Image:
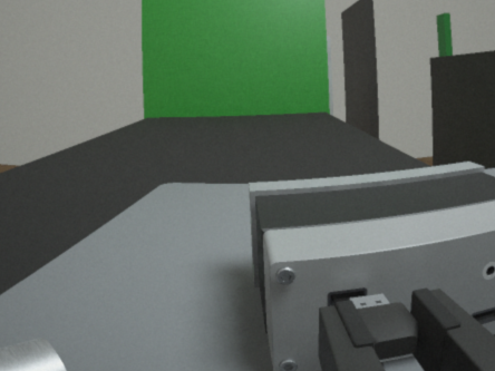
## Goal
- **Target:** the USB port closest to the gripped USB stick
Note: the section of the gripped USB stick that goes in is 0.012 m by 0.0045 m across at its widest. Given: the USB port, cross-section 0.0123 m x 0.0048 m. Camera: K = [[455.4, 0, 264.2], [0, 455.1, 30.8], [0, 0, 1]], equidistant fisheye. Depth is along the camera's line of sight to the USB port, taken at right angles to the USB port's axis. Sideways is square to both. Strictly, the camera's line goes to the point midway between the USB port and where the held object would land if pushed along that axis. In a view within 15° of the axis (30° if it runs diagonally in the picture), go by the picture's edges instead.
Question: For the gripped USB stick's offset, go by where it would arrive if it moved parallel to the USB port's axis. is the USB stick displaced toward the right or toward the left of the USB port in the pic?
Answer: toward the right
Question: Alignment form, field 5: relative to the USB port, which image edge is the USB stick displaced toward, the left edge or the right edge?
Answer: Right edge
